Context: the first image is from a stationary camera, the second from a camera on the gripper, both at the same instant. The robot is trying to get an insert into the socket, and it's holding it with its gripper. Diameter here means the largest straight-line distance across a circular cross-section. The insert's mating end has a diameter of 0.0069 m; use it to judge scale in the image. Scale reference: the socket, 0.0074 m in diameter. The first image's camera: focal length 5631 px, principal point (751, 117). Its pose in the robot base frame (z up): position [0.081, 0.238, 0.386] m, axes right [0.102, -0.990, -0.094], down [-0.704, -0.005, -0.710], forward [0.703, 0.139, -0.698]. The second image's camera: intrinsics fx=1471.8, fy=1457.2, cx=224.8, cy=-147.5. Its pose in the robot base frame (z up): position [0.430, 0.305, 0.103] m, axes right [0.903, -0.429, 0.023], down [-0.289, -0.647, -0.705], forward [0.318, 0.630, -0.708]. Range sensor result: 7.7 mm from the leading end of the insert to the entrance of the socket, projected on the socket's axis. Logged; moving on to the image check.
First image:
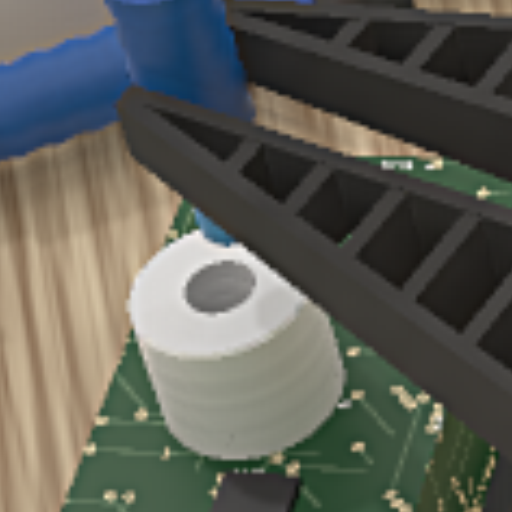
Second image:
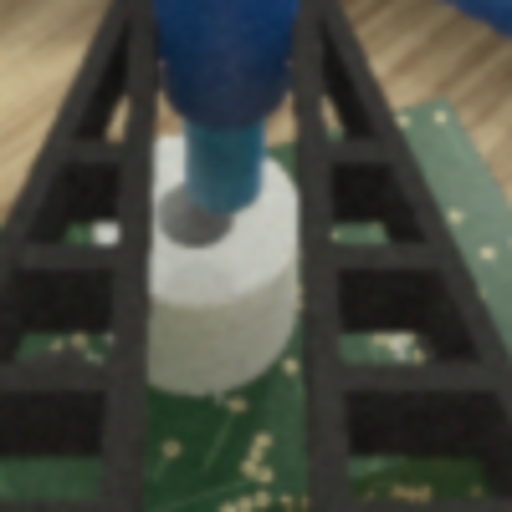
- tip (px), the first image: (234, 222)
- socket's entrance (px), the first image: (219, 287)
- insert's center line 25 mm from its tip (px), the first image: (176, 39)
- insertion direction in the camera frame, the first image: [0.16, 0.71, 0.68]
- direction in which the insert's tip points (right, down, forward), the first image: [0.16, 0.72, 0.68]
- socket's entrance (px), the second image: (196, 213)
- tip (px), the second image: (224, 182)
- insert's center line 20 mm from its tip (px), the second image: (225, 28)
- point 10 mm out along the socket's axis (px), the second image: (194, 146)
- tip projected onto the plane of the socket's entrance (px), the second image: (224, 233)
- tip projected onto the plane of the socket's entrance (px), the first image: (251, 276)
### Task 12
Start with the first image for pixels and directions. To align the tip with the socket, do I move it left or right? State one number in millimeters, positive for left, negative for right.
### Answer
3.3
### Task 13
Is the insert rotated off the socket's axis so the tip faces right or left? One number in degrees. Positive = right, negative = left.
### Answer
0
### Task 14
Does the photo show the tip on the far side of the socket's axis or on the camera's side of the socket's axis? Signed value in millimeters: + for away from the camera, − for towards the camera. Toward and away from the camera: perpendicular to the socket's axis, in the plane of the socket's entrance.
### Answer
0.1
